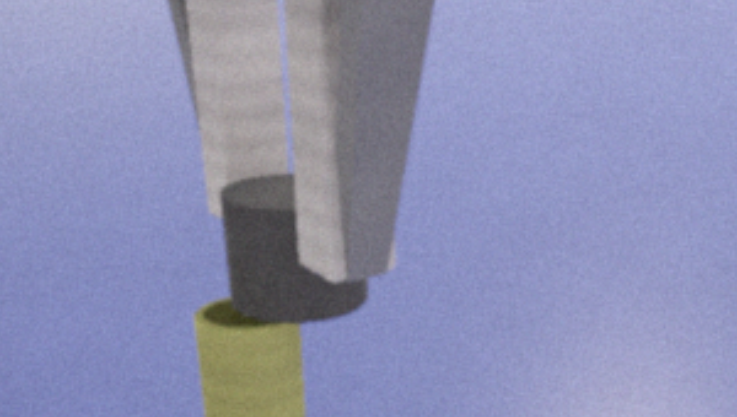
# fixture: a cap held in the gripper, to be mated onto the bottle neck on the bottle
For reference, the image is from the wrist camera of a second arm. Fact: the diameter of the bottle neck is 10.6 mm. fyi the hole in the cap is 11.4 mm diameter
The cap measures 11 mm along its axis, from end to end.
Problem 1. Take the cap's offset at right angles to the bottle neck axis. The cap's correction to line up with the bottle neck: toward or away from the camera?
Toward

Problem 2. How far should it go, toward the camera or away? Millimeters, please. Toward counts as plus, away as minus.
+2.4 mm

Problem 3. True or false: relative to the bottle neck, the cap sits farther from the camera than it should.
True

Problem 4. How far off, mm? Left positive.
-5.4 mm
